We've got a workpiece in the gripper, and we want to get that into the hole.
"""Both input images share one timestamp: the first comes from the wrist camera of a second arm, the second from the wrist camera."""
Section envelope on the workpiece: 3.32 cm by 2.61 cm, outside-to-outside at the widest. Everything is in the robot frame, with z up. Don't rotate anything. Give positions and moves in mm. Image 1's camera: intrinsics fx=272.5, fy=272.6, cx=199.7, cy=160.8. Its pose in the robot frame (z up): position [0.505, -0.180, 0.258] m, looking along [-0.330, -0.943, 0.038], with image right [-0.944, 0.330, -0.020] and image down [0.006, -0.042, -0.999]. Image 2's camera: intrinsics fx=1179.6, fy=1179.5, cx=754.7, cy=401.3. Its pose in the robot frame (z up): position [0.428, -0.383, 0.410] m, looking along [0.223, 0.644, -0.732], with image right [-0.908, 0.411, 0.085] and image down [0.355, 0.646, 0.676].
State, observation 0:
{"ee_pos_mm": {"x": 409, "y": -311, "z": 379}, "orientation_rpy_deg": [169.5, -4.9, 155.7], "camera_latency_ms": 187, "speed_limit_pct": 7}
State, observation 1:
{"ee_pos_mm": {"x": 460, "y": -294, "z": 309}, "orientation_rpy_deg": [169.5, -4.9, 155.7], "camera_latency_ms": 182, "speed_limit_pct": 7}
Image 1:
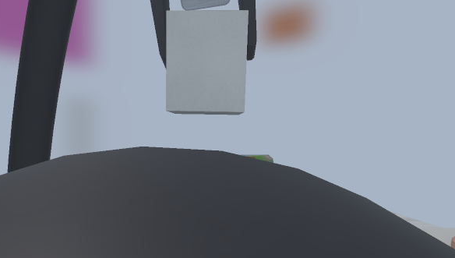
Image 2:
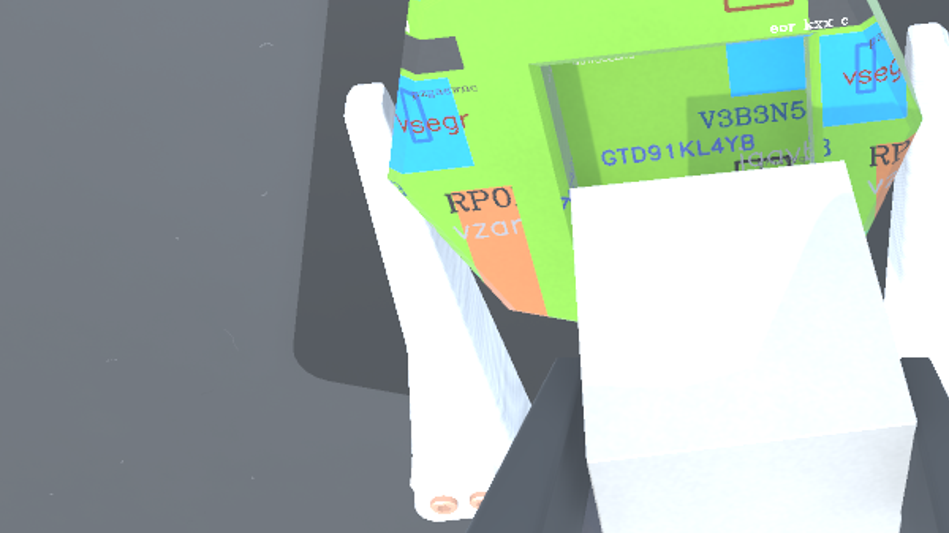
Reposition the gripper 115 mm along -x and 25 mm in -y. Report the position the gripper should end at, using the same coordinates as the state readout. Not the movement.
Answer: {"x": 345, "y": -319, "z": 309}
